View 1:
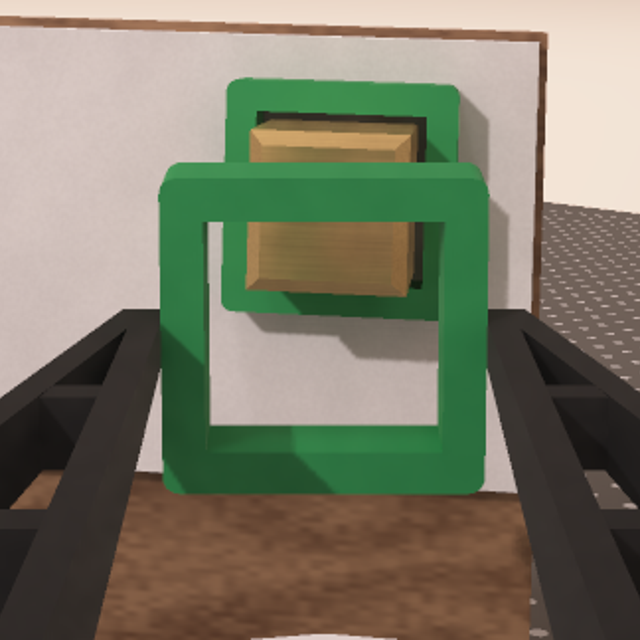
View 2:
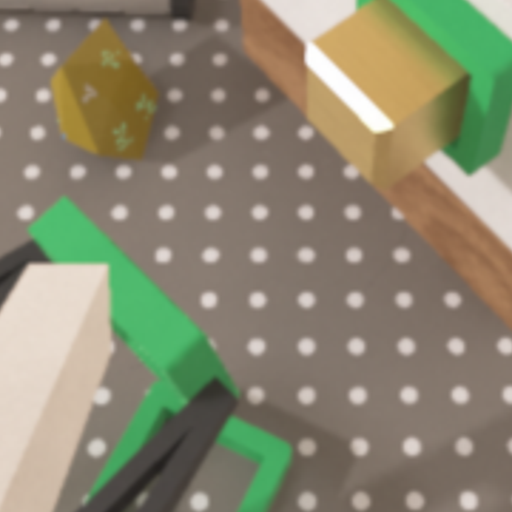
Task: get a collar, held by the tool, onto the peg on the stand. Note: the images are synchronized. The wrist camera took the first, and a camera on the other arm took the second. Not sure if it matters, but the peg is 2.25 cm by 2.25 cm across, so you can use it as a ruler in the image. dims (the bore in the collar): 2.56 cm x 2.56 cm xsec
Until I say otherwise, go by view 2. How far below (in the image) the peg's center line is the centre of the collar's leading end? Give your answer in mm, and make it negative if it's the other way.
6.2
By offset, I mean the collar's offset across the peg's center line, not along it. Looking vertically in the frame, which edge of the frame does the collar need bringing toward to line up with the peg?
The top edge
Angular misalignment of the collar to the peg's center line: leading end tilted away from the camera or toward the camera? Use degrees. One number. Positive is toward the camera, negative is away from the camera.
5
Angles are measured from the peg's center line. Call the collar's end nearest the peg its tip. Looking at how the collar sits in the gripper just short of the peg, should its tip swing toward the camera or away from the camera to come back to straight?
Its tip should swing 5° away from the camera.
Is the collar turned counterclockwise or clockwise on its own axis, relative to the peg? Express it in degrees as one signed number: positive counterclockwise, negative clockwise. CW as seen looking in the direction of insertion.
1
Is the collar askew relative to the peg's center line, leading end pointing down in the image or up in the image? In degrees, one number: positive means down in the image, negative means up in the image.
-8
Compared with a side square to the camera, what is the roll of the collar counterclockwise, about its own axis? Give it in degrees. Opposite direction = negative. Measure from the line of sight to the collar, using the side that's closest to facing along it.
23
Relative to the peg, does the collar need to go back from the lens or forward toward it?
Forward toward the lens, 3.7 mm.
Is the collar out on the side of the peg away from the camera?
Yes
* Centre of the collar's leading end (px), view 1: (323, 314)
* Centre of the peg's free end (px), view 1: (326, 214)
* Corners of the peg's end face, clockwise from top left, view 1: (262, 145), (395, 150), (391, 284), (258, 278)
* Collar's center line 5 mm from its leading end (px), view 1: (323, 329)
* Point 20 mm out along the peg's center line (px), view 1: (310, 233)
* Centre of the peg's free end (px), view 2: (339, 124)
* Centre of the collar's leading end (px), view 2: (155, 298)
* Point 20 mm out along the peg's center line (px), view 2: (251, 185)
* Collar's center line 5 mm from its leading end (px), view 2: (133, 319)
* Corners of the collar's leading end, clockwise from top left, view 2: (62, 192), (206, 334), (242, 396), (115, 268)
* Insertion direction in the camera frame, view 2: [0.77, -0.52, 0.37]
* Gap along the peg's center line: 43.9 mm
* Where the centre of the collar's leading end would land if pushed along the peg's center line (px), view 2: (353, 156)
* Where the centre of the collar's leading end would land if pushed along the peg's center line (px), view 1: (355, 258)
